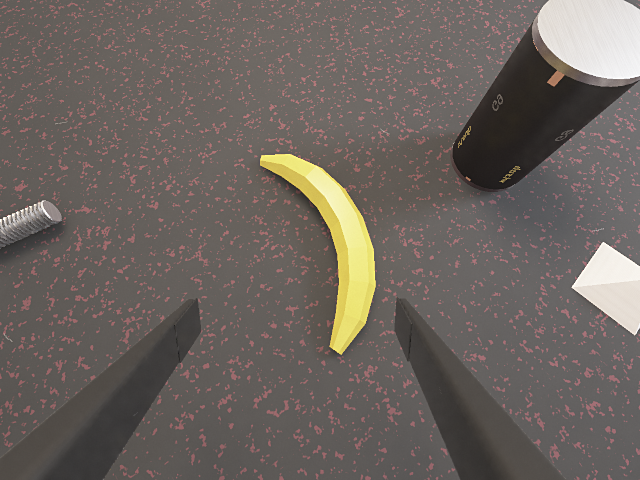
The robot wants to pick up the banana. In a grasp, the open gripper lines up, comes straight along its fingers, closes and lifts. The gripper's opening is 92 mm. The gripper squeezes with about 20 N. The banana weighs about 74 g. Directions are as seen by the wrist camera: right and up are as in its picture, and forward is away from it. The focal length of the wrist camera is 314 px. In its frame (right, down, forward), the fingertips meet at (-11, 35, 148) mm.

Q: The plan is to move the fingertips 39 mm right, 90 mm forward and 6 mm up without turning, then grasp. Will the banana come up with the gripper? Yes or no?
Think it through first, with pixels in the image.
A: Open fingertips: (296, 278) and (417, 277)
Their height above the table: 12 mm
Way in: clear.
The fingers overlap it by 18 mm from their tips.
Width at the pads: 27 mm
Once gripped, the pads press on it head-on.
Weight: about 74 g
Center of mass: (333, 228)
The pads can hold that.
Answer: Yes
